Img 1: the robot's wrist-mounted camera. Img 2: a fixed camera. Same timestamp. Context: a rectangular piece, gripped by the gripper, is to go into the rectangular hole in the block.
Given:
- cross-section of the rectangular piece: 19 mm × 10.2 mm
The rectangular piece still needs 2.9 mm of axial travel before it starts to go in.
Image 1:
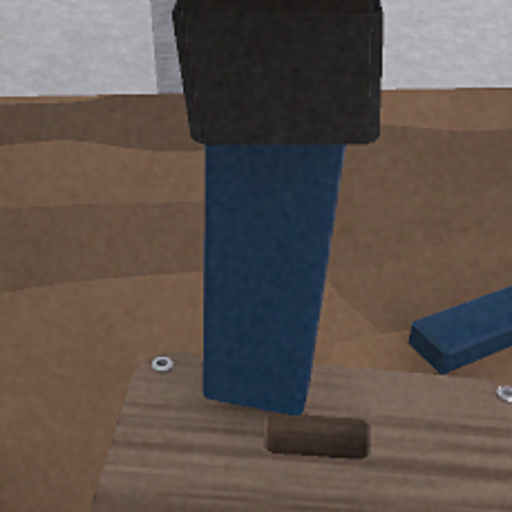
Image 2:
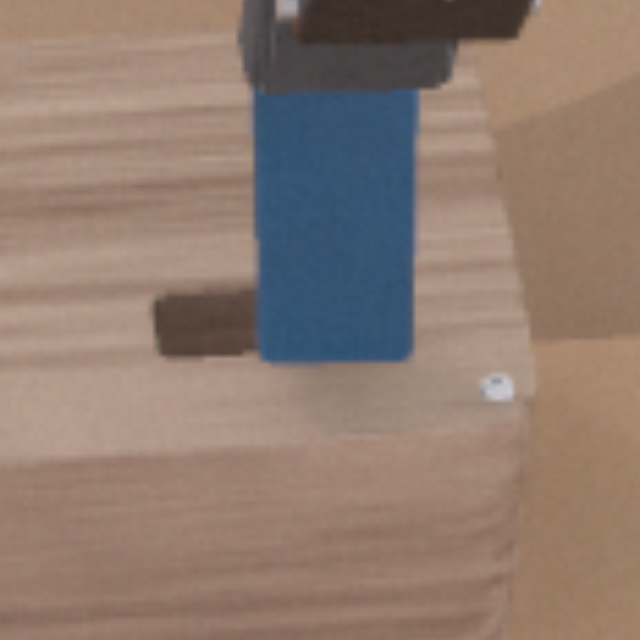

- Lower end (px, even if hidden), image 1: (256, 393)
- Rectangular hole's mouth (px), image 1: (317, 433)
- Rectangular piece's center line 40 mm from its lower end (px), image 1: (272, 204)
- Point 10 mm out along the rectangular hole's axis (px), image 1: (322, 395)
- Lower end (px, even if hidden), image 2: (335, 337)
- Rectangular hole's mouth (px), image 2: (232, 320)
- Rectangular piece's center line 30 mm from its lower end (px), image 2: (335, 163)
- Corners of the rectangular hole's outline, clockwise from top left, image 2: (150, 294), (304, 283), (314, 347), (158, 358)
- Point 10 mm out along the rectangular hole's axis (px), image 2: (233, 264)
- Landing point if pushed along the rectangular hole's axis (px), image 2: (334, 353)
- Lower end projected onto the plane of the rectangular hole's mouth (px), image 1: (256, 404)
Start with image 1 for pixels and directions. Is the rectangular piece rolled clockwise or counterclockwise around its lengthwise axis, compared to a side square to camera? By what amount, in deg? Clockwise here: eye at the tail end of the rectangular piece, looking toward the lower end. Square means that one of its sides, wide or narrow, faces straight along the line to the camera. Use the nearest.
Clockwise, 9°
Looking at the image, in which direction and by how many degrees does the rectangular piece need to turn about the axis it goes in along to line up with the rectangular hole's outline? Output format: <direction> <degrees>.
counterclockwise 7
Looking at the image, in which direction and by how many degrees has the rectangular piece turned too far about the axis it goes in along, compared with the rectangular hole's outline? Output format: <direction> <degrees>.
clockwise 7
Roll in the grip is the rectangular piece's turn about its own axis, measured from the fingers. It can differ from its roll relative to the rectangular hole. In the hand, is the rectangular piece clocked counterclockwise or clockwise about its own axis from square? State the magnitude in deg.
Clockwise, 9°
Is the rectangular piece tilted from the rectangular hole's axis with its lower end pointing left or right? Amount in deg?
Left, 2°
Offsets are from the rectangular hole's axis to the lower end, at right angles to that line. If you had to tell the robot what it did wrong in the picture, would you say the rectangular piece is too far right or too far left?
I'd say it's too far left.
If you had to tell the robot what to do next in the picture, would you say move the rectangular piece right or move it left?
I'd say move it right.
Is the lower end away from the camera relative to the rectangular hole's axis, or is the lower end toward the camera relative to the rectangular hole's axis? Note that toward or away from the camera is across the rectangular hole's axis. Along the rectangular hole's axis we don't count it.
Away
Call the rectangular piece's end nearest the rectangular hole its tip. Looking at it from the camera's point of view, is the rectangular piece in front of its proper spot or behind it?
behind
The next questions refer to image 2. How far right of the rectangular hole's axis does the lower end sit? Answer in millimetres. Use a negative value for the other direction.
+12.9
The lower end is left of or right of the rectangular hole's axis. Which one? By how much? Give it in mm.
Right, 12.9 mm
